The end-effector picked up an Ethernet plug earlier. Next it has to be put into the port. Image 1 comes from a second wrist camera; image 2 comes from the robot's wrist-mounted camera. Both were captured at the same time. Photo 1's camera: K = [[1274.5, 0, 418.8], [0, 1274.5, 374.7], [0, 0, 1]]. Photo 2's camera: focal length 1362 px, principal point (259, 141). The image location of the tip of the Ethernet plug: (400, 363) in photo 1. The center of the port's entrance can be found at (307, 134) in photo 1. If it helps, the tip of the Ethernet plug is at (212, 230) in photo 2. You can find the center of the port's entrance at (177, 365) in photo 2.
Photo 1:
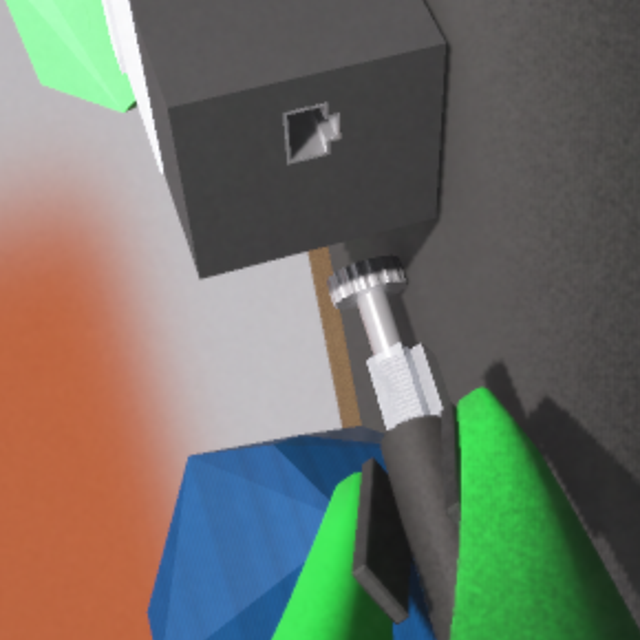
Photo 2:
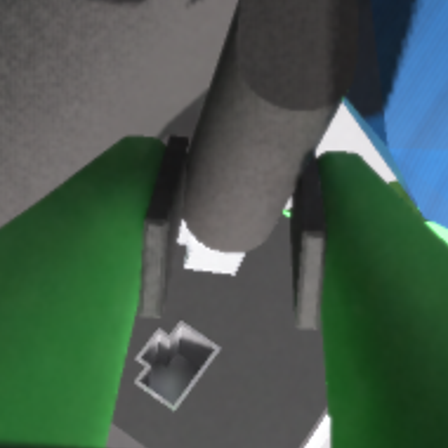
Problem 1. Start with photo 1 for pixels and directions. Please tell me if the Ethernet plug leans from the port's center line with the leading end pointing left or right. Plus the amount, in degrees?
Right, 5°

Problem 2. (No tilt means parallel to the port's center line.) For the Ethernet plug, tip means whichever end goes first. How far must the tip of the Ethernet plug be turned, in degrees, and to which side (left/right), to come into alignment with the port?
5 degrees, left

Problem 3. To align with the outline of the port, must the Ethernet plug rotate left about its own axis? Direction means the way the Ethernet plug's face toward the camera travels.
No

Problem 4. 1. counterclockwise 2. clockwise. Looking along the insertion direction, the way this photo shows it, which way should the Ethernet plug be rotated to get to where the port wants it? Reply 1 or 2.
2

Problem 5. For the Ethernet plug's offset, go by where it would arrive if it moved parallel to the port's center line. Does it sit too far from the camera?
Yes.
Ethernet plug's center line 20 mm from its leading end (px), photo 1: (432, 466)
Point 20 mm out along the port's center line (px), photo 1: (341, 213)
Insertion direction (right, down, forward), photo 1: [-0.34, -0.79, 0.51]
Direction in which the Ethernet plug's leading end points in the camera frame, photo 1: [-0.26, -0.81, 0.52]
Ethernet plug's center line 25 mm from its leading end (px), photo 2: (243, 157)
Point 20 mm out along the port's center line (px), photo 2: (184, 326)
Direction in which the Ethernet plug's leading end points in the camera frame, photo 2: [-0.18, 0.40, 0.90]
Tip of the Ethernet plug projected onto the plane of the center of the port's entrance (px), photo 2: (190, 348)
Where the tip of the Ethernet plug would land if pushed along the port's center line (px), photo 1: (307, 147)

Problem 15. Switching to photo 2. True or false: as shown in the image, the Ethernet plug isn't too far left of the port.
True

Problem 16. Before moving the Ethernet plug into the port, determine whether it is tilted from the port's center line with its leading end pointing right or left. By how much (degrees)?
Left, 5°

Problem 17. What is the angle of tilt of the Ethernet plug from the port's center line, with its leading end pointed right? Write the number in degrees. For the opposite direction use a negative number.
-5
